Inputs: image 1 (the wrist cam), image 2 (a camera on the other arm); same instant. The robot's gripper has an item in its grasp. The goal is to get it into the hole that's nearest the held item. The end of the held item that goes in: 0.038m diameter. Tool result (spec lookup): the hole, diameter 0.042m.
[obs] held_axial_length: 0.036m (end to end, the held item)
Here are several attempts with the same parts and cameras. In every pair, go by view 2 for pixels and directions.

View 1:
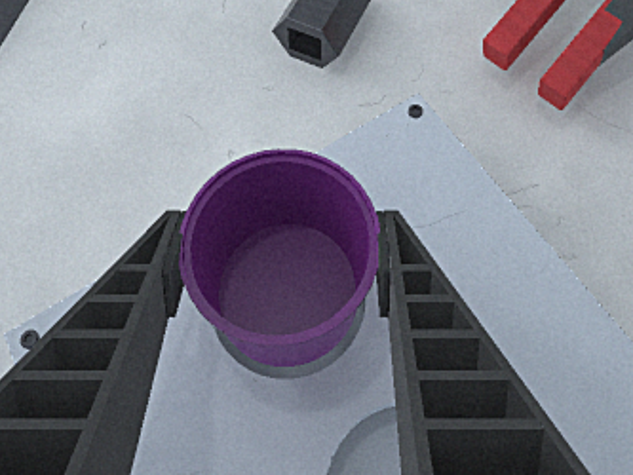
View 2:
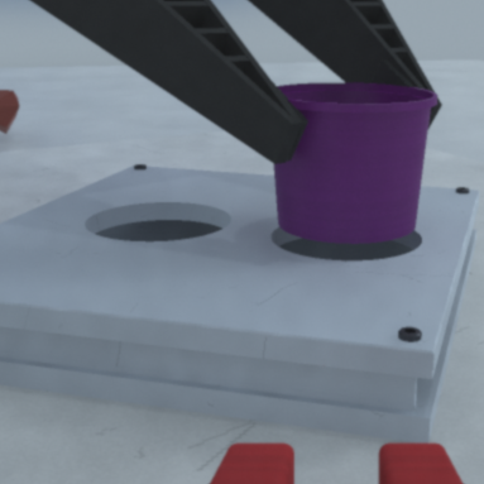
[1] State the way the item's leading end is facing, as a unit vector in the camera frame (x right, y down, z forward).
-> [-0.02, 0.95, 0.30]

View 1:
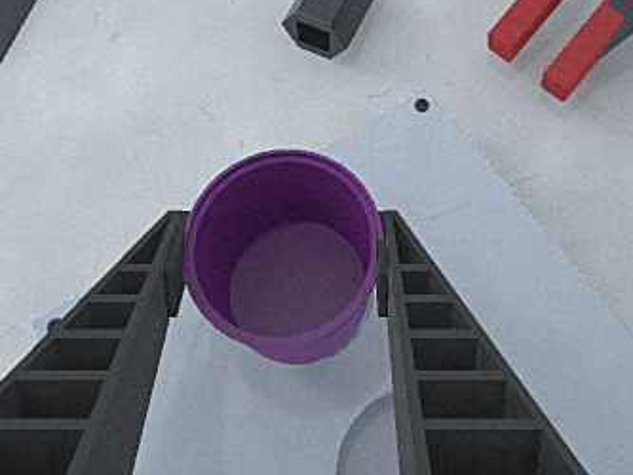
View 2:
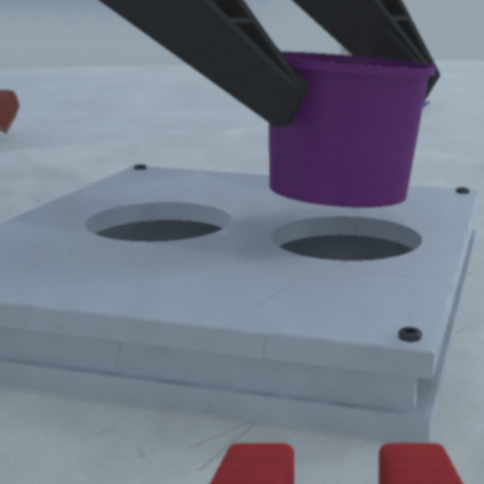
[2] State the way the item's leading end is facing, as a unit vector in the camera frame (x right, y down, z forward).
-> [-0.08, 0.96, 0.27]

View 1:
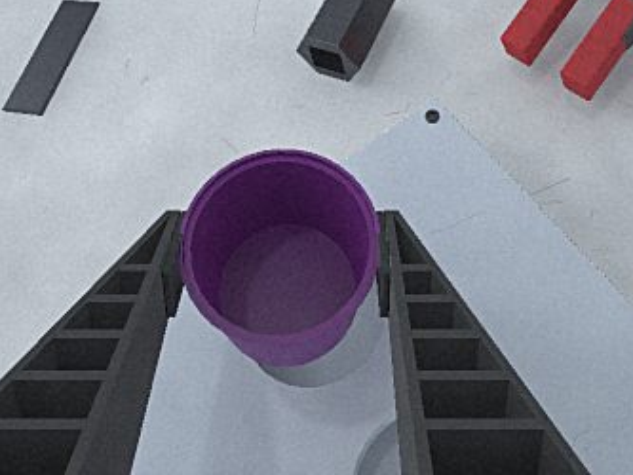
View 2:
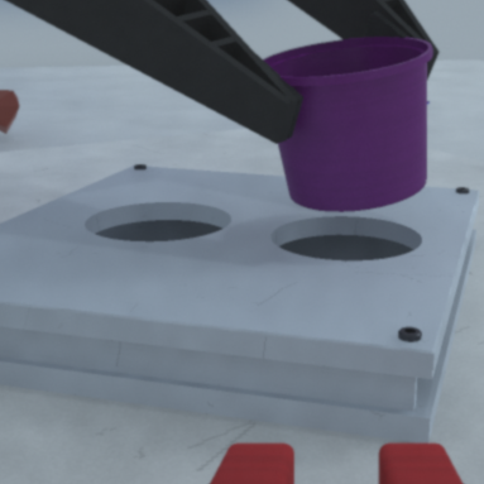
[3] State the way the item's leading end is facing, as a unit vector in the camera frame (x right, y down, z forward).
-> [0.12, 0.91, 0.41]
